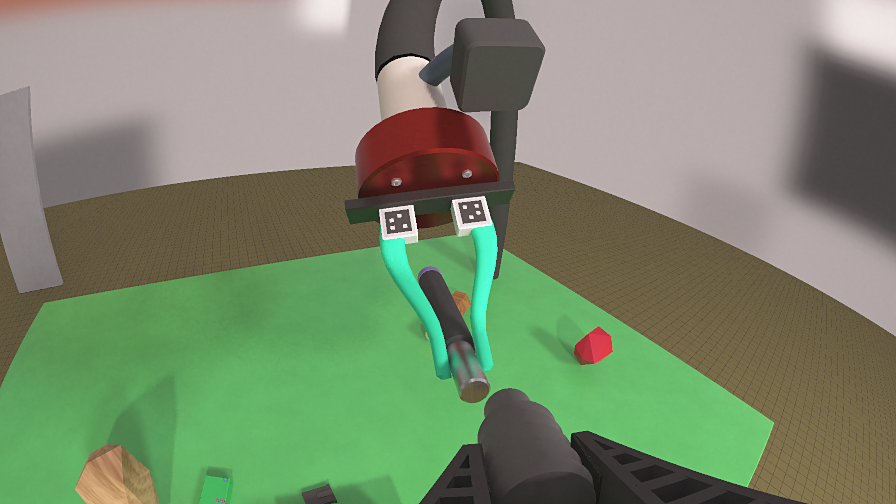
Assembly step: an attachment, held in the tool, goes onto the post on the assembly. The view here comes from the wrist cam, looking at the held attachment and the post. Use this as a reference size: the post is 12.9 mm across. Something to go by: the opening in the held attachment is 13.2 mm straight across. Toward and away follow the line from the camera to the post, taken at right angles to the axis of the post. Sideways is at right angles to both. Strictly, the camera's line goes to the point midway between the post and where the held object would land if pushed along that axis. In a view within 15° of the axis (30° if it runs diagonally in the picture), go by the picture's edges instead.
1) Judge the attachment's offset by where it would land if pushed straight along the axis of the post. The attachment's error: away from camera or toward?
Away from the camera.
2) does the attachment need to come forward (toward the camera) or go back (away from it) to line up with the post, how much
forward, 4.5 mm
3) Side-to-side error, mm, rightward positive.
8.5 mm
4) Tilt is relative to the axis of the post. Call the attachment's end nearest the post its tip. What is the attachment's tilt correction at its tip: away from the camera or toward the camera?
The tip needs 19° toward the camera.
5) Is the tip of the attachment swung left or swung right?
It's swung right.
